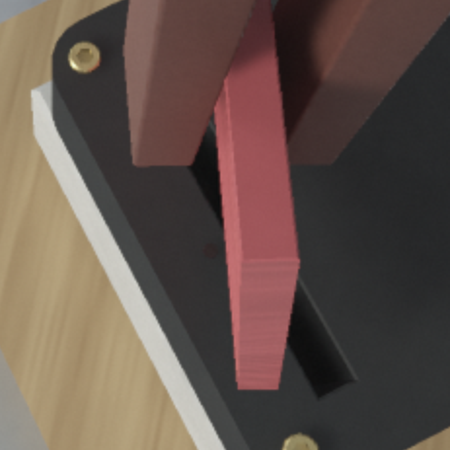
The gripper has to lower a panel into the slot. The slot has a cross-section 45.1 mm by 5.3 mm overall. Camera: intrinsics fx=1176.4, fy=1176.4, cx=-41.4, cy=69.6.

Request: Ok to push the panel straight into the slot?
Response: No. Tilt the panel's top 7° right and 10° down in the image, pivoting on its bottom. Twist it 26° counterclockwise, as seen from its top. Shift the panel 1.8 mm right and 1.2 mm down in the image. Then guide it straight in.
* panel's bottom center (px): (241, 213)
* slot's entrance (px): (248, 231)
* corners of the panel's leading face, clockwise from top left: (210, 60), (245, 58), (277, 389), (237, 390)
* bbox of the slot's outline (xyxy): [149, 78, 355, 398]
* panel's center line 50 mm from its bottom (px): (245, 33)
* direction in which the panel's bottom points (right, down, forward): [0.20, 0.44, 0.88]
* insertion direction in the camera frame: [0.08, 0.28, 0.96]
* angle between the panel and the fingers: 11°
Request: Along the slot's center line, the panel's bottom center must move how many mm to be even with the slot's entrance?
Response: Hard to tell when looking along the axis: about 1 to 19 mm. A look from the side would help.
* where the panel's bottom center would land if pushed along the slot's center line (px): (234, 222)
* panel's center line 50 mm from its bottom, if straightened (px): (328, 118)
